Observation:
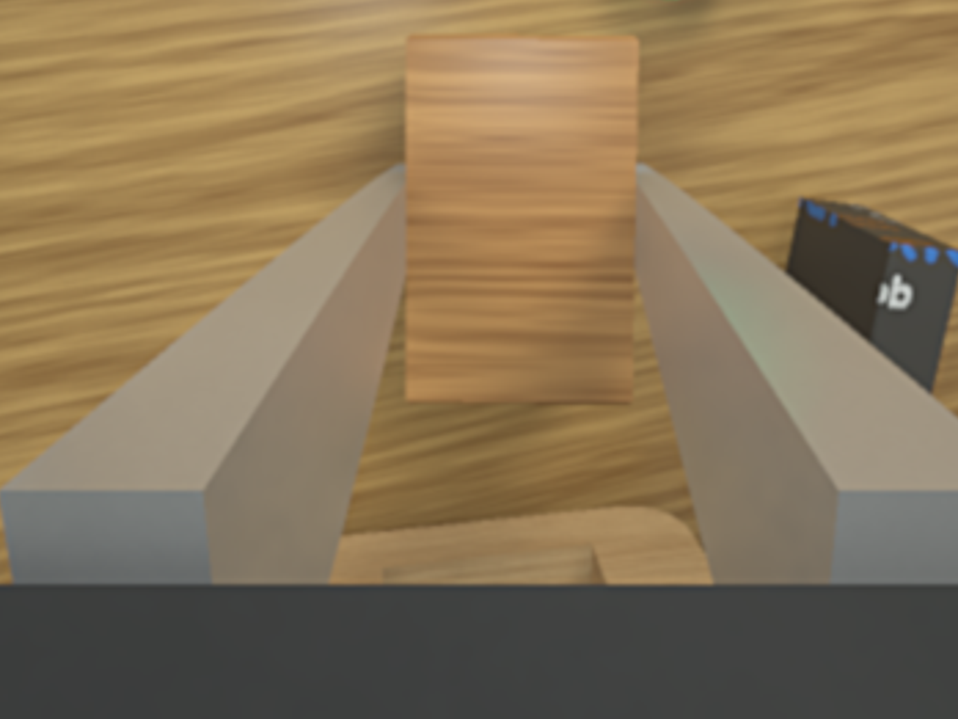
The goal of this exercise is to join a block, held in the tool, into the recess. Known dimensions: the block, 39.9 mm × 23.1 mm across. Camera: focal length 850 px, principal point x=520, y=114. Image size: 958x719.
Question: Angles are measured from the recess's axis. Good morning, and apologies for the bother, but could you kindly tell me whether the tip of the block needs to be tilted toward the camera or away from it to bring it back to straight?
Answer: Away
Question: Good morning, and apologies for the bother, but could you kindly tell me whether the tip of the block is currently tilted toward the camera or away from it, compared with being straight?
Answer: Toward
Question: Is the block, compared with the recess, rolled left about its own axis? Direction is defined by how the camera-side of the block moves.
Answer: yes
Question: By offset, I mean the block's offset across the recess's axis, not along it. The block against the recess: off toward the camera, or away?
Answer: away
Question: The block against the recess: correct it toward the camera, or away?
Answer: toward the camera
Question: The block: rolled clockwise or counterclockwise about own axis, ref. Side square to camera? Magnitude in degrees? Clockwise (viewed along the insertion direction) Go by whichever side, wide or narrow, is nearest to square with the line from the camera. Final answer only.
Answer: 0°
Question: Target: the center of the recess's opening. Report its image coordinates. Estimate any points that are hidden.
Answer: x=499, y=602
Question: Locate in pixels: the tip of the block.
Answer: x=519, y=380
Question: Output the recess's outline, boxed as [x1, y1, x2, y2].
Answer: [382, 544, 629, 673]
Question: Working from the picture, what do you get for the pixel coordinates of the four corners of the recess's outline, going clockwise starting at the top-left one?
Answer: x=382, y=567, x=591, y=544, x=629, y=640, x=385, y=673
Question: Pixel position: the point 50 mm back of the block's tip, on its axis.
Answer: x=521, y=118
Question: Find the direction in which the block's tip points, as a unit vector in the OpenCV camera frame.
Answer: [-0.01, 1.00, 0.07]
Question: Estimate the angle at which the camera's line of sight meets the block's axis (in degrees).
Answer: 69°
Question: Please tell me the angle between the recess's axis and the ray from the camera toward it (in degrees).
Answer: 51°
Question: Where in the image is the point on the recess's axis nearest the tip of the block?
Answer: x=498, y=394
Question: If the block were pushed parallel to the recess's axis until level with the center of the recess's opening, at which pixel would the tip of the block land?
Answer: x=518, y=582
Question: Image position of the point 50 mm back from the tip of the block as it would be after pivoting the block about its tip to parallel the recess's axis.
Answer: x=520, y=121
